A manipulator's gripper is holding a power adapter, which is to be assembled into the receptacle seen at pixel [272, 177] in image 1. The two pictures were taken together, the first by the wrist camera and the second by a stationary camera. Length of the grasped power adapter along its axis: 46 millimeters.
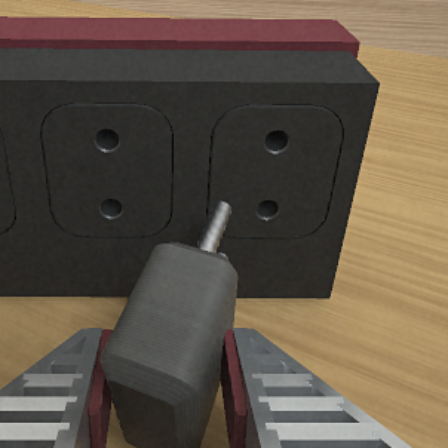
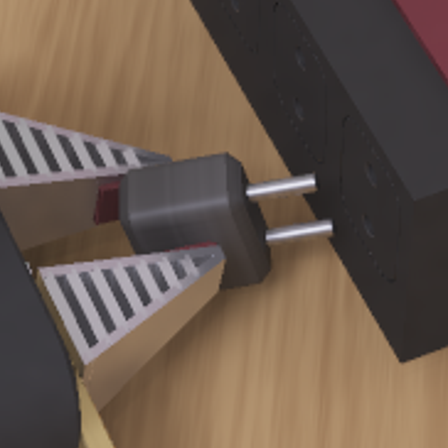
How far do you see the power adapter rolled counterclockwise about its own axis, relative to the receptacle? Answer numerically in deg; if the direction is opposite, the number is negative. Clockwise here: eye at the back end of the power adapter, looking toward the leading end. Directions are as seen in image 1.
+1
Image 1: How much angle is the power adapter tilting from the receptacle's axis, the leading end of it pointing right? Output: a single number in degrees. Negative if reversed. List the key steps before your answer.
Leading end at (222, 232)
30 mm back along its center line: (178, 345)
If it were straight, that would be at (237, 333)
The difference has a component of 63.2 px left
At about 5.11 px/mm, that's 63.2 / 5.11 = 12.4 mm
Its back end leans asin(12.4 / 30) = 24° that way, so its leading end points right
=> +24
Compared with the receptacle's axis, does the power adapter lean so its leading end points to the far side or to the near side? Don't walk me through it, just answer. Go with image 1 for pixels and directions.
near side
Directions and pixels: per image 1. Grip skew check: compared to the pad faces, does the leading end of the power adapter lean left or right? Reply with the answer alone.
right
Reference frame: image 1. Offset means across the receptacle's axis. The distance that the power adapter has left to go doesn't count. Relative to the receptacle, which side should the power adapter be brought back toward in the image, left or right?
Right
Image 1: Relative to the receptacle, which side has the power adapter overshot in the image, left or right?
Left
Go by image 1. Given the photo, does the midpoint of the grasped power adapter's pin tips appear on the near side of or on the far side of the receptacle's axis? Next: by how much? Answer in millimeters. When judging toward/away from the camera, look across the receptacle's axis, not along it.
far side, 9.0 mm
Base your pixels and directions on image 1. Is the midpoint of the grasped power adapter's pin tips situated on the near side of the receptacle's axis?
no
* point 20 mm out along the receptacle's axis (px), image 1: (289, 230)
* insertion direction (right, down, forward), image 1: [0.00, -0.50, 0.87]
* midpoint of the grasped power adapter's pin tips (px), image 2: (326, 204)
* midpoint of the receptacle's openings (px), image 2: (369, 200)
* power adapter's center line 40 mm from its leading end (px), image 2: (161, 232)
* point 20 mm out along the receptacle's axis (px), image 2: (289, 228)
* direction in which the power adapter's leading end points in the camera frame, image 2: [0.97, -0.18, -0.14]
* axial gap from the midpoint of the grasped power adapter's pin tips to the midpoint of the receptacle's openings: 5.1 mm
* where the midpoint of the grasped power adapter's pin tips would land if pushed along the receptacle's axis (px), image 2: (346, 197)
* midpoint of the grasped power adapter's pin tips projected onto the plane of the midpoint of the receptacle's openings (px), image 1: (220, 219)
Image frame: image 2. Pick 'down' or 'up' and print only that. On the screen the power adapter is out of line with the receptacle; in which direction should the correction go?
down
